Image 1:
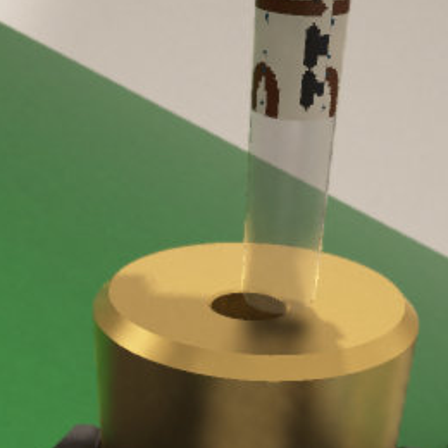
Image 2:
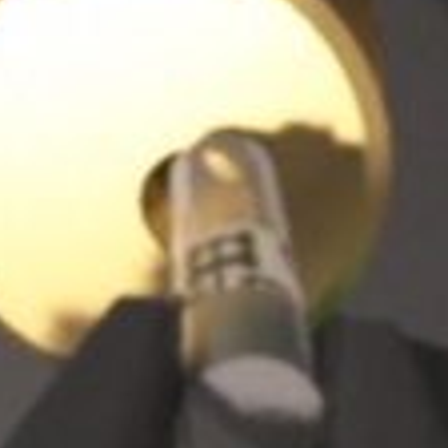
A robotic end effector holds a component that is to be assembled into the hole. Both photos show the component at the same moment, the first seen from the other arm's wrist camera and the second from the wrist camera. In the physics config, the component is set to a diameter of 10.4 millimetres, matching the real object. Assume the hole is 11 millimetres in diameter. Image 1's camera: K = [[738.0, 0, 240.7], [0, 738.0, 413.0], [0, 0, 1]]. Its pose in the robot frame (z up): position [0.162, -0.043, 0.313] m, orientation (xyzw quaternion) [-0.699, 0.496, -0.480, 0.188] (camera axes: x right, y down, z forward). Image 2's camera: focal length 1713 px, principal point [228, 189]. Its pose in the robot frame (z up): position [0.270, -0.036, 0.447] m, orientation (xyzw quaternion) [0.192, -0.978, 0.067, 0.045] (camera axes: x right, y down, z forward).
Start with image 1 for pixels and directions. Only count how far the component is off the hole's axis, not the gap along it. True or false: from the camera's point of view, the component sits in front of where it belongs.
True
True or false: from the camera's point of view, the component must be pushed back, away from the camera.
True
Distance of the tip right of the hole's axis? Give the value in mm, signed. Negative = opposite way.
4.1
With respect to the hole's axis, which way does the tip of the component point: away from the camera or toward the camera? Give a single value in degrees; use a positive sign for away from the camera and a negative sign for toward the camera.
6.6
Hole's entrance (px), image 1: [249, 303]
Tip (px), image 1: [278, 297]
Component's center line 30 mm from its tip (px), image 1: [297, 67]
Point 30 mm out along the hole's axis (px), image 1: [262, 76]
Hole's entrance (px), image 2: [195, 203]
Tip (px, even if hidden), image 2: [222, 178]
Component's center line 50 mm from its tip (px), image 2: [251, 416]
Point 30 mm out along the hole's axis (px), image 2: [167, 315]
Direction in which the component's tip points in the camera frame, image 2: [-0.05, -0.35, 0.94]
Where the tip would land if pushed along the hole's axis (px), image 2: [223, 173]
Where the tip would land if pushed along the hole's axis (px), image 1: [277, 309]
